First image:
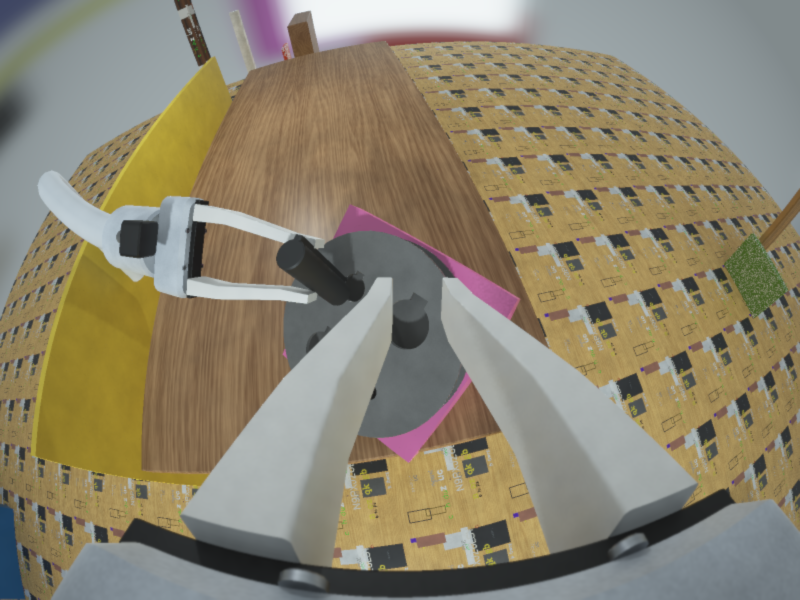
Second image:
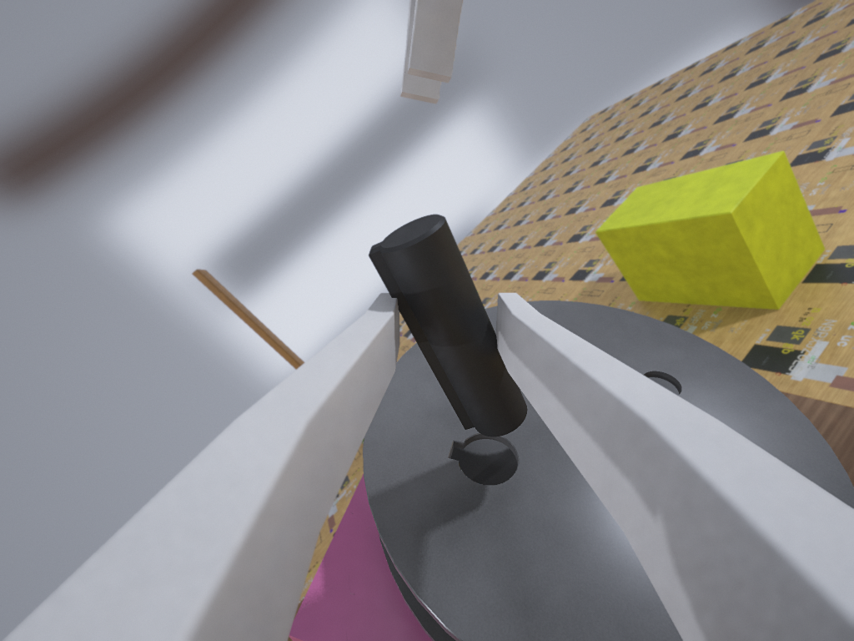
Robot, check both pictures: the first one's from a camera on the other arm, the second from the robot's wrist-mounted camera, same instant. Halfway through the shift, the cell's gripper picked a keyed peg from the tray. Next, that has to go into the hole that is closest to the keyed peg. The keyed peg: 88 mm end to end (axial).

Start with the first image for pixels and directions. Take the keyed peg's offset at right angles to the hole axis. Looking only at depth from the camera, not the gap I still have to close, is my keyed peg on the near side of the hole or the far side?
It's on the near side.
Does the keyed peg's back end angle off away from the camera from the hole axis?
no
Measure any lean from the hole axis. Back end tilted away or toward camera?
toward
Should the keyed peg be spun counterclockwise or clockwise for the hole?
Clockwise
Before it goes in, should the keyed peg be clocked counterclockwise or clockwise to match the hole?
clockwise
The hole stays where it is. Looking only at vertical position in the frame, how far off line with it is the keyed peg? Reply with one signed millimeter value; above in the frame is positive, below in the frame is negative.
-5.5 mm
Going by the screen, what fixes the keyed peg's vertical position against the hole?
Bring it higher
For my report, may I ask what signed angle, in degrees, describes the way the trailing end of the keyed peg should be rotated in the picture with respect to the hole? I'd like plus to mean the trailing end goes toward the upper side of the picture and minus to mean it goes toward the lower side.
-18.4°
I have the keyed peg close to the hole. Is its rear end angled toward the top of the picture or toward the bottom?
Top
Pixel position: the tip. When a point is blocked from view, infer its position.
(338, 293)
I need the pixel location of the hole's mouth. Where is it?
(352, 288)
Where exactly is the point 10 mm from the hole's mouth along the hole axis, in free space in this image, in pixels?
(347, 288)
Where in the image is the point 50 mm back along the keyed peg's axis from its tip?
(313, 273)
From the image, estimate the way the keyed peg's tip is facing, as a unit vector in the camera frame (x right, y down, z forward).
[0.23, 0.30, 0.93]
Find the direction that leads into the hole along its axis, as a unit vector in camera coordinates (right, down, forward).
[0.43, -0.01, 0.90]
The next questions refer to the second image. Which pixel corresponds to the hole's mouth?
(487, 457)
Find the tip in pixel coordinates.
(500, 415)
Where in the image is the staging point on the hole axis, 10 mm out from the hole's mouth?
(488, 444)
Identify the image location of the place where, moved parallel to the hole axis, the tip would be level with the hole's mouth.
(498, 452)
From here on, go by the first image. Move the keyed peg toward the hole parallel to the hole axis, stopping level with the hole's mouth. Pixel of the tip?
(353, 293)
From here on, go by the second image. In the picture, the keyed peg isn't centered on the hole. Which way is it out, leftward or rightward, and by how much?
Rightward, 4.6 mm
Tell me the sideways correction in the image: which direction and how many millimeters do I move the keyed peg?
Left, 4.6 mm
